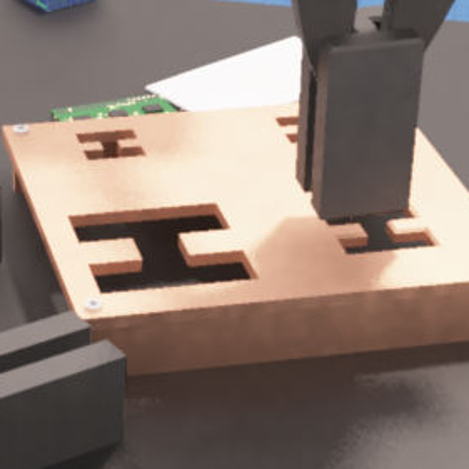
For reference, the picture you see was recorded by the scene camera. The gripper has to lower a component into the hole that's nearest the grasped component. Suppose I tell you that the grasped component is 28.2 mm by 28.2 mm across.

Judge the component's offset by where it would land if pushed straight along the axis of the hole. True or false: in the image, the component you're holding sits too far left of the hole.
True
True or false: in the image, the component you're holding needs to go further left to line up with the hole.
False
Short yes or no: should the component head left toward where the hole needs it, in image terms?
No
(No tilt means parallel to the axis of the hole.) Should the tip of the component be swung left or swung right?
It should be swung left.
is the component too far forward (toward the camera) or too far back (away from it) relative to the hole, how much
too far forward, 2.9 mm
